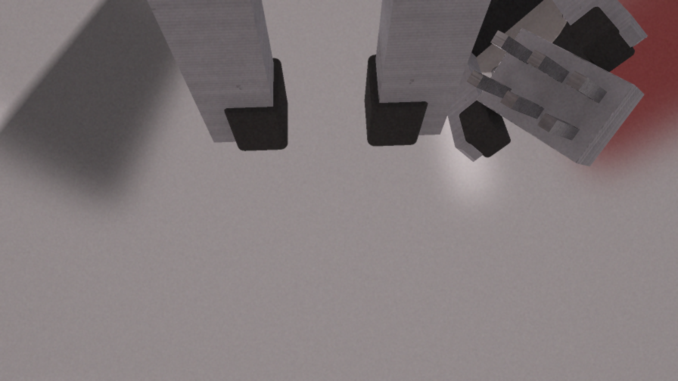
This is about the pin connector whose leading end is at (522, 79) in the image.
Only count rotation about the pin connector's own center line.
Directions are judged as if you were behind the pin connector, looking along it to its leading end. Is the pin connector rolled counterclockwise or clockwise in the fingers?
clockwise
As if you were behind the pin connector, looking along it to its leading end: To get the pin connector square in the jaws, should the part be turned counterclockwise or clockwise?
counterclockwise
